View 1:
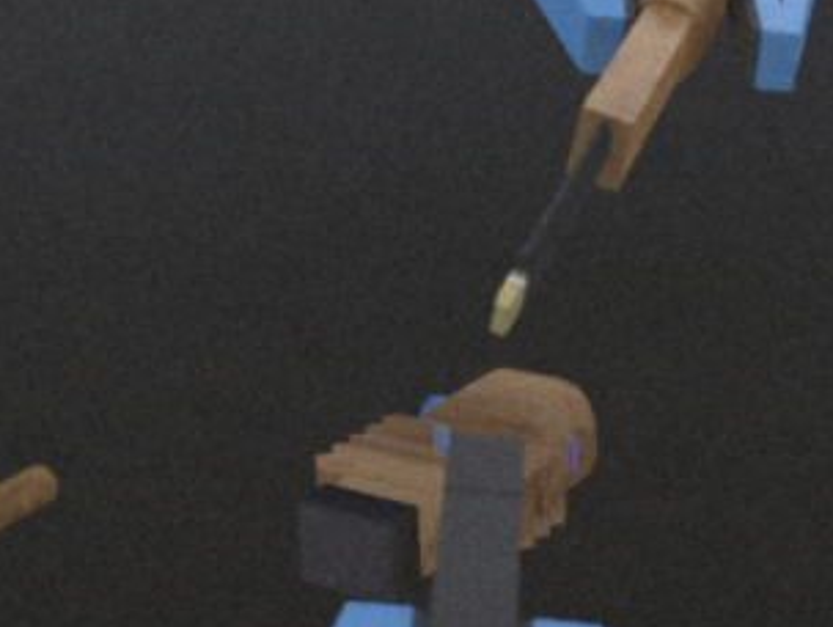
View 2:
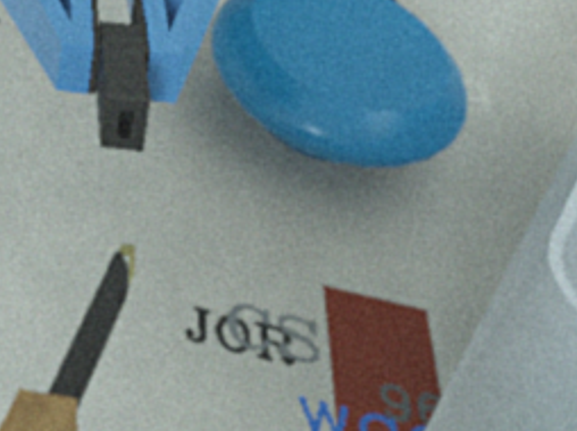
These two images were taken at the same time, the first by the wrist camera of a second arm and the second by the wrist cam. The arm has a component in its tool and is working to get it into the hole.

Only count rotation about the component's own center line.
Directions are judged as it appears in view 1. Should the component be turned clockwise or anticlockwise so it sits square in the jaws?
Anticlockwise
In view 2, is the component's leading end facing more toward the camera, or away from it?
Away
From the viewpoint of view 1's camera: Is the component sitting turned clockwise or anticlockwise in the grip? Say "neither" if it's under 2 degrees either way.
Clockwise
